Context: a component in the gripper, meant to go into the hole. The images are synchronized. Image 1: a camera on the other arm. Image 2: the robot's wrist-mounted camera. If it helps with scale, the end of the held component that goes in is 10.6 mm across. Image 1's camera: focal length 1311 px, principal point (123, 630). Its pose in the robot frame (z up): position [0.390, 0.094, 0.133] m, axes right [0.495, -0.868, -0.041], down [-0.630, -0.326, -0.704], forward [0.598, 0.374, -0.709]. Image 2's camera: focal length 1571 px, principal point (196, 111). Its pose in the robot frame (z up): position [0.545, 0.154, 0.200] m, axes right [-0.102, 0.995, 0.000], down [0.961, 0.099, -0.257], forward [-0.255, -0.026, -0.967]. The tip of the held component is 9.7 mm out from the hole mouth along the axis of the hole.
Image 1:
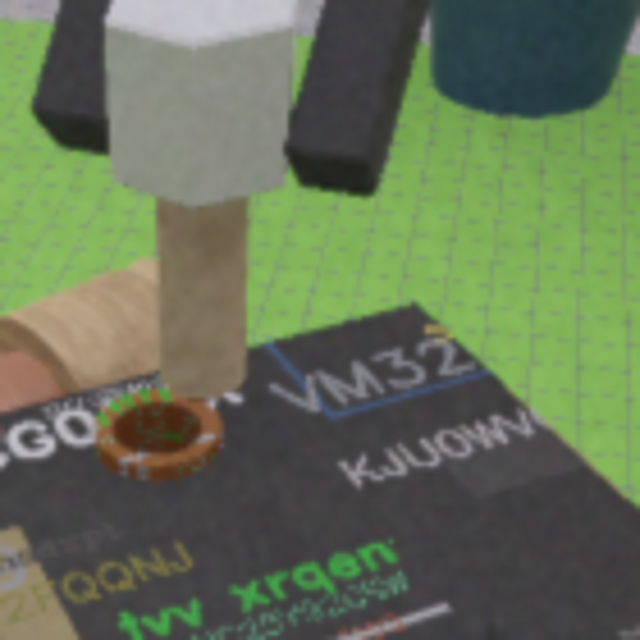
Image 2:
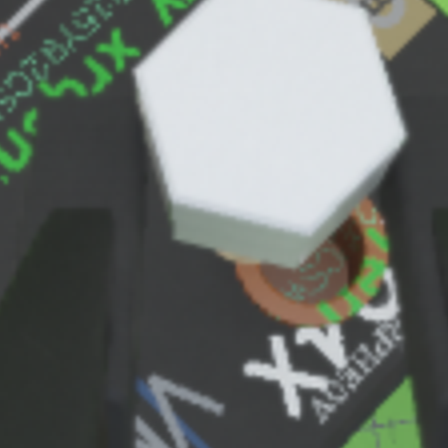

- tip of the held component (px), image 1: (202, 382)
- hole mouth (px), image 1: (157, 426)
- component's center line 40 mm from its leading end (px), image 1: (202, 58)
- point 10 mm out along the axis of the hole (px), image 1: (155, 362)
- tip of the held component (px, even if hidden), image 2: (249, 215)
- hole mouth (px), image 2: (311, 248)
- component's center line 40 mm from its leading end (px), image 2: (266, 119)
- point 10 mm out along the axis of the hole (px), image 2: (318, 231)
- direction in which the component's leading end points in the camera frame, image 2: [0.00, 0.26, 0.97]
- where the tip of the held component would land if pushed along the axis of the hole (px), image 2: (246, 232)
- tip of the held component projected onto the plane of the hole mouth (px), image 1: (202, 445)
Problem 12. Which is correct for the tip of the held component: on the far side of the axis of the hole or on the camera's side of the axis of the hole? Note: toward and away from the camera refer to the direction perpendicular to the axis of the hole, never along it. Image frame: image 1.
camera's side
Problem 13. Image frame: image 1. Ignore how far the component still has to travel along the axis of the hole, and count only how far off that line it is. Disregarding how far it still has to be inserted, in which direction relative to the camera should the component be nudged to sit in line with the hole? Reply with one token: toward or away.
away
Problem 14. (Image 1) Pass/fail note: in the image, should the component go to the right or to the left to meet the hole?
To the left
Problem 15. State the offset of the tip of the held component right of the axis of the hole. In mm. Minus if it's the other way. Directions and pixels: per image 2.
-7.1
